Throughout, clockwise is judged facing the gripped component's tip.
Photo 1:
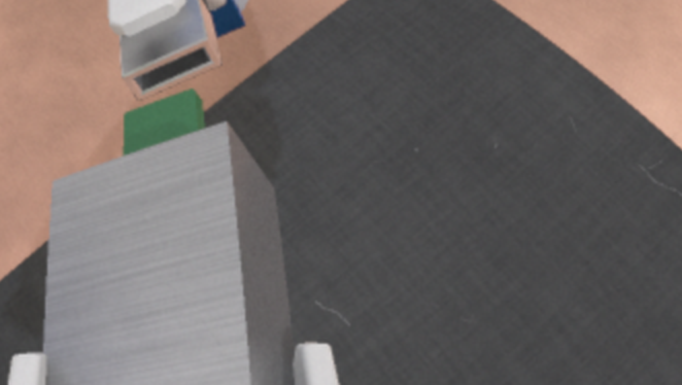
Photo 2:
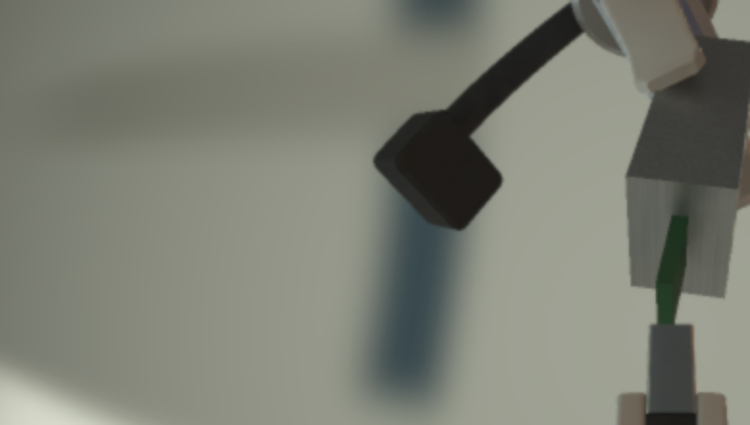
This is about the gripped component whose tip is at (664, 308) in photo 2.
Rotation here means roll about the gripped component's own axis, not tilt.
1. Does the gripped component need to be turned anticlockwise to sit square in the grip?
Yes
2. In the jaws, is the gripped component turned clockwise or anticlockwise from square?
Clockwise
